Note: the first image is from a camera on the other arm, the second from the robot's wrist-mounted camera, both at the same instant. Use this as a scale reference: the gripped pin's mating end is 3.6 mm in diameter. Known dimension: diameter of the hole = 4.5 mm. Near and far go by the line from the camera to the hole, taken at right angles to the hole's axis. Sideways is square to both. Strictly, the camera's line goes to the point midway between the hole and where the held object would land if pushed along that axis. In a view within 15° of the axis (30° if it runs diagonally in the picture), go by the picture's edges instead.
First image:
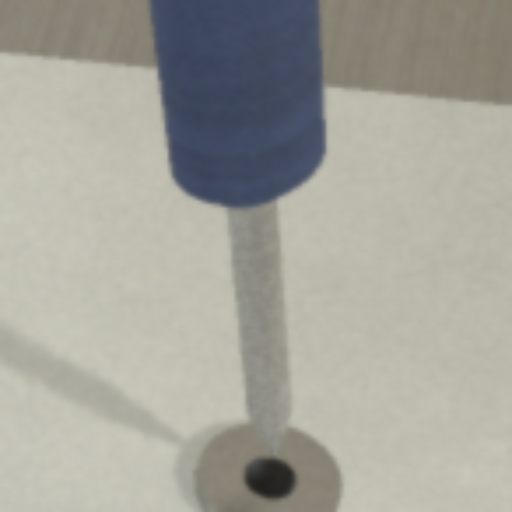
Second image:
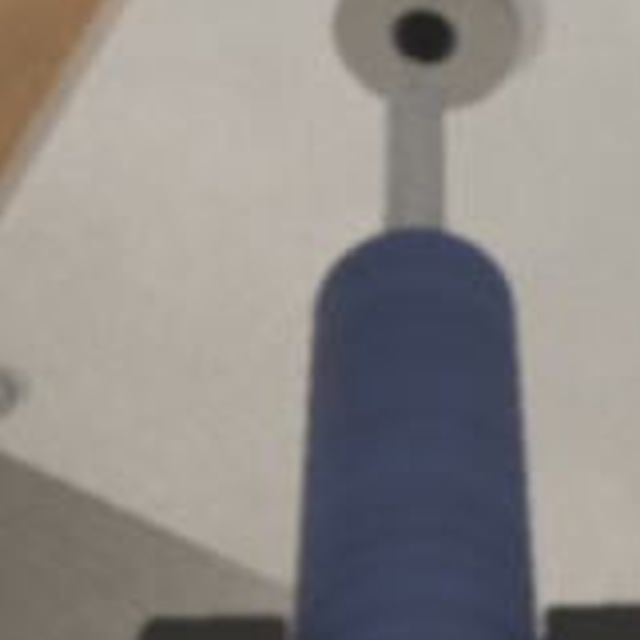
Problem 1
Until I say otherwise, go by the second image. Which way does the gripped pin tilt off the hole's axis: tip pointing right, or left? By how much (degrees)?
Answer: Left, 7°
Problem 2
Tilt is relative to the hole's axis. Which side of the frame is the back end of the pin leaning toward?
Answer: Right
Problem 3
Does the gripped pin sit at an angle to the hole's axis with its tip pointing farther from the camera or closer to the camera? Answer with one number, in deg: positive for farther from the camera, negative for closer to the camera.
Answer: 15
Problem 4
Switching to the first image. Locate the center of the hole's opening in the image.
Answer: [270, 478]
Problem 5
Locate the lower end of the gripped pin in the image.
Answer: [273, 453]
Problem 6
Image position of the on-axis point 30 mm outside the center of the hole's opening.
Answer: [364, 221]
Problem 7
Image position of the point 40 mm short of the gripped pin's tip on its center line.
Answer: [238, 57]
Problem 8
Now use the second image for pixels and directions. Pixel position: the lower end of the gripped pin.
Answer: [413, 63]
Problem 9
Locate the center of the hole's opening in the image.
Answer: [423, 37]
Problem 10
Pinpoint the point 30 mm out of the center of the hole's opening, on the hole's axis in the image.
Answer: [331, 363]
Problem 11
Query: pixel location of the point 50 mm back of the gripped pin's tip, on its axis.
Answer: [415, 519]
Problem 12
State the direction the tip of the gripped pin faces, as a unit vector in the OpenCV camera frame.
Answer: [-0.08, -0.30, 0.95]
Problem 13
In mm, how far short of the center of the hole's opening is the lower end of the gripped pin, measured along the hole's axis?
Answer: 3.5 mm
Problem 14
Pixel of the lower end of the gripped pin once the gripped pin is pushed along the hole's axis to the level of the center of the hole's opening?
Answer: [423, 30]
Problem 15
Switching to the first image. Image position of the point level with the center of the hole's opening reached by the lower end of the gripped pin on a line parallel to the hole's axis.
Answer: [264, 479]
